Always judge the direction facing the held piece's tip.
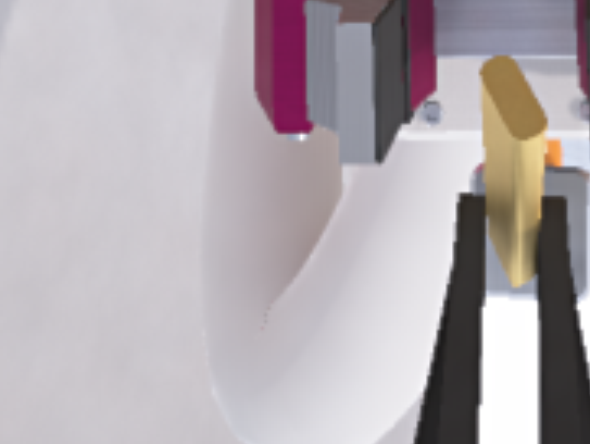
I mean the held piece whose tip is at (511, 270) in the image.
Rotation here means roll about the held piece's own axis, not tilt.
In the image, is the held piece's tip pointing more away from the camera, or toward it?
Away
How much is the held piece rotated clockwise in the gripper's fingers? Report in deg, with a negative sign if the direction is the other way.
+28
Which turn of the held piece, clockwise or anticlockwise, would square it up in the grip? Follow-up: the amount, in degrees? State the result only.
Anticlockwise, 28°
